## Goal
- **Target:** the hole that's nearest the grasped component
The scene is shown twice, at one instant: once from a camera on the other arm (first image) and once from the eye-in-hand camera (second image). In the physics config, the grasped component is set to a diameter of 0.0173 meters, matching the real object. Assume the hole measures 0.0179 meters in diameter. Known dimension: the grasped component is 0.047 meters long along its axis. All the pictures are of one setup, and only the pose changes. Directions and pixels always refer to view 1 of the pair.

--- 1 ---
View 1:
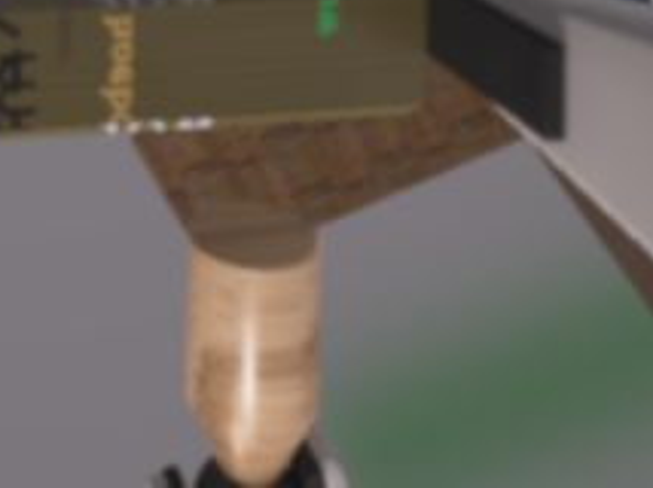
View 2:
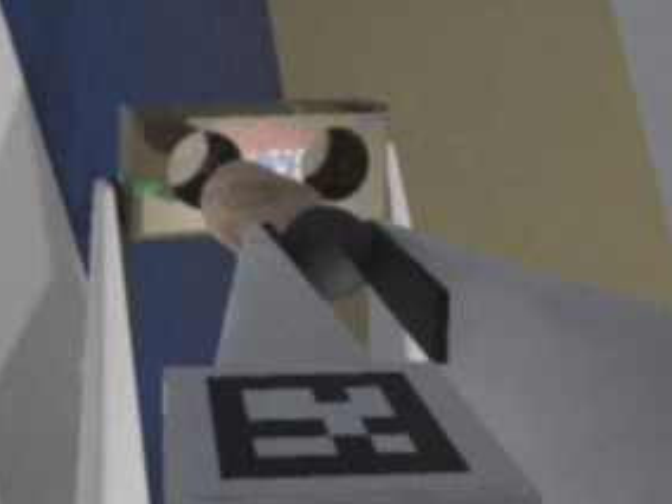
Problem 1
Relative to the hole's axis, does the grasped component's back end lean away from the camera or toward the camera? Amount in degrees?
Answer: 0°
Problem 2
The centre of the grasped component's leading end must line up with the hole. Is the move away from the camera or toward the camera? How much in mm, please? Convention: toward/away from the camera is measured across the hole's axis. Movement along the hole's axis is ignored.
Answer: Away, 3 mm

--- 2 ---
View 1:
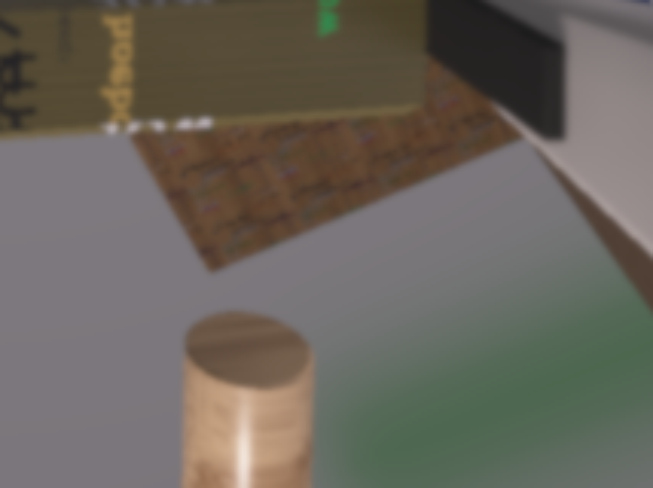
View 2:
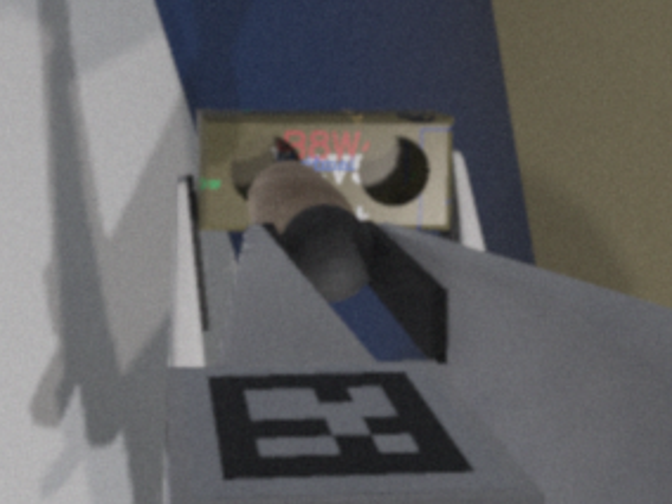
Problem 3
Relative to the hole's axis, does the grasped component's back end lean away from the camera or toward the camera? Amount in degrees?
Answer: 0°
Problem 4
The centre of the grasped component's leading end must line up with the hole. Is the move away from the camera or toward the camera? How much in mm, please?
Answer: 0 mm

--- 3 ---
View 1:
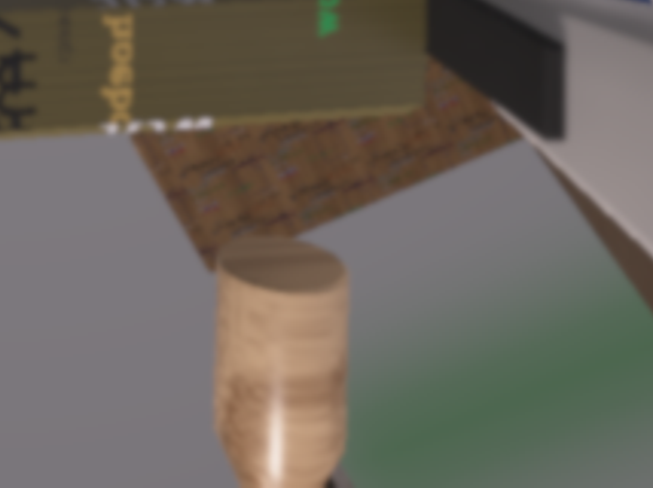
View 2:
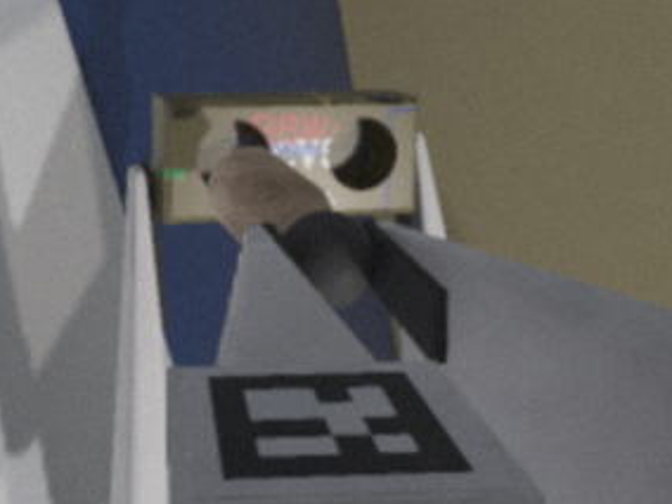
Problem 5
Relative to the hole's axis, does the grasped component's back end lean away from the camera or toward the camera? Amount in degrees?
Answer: Toward, 6°

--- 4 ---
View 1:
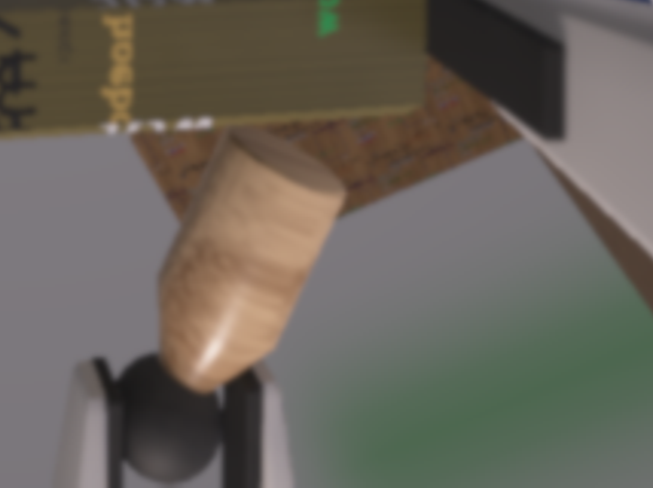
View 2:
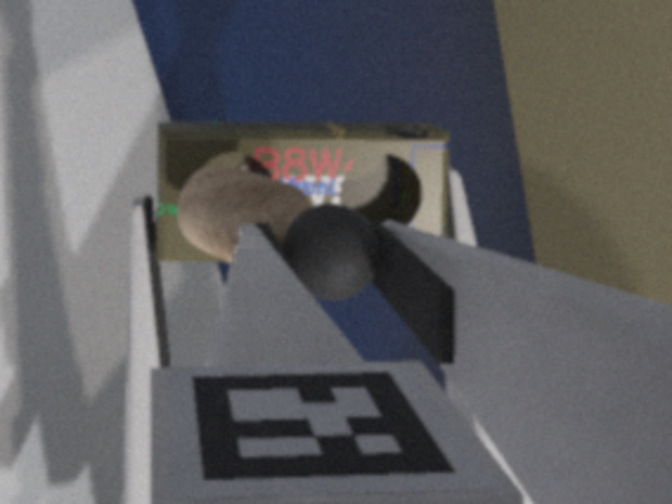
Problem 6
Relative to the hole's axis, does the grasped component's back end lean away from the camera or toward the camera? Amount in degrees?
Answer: Toward, 9°
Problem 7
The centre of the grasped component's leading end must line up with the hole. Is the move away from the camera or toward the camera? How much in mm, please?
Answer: Toward, 2 mm
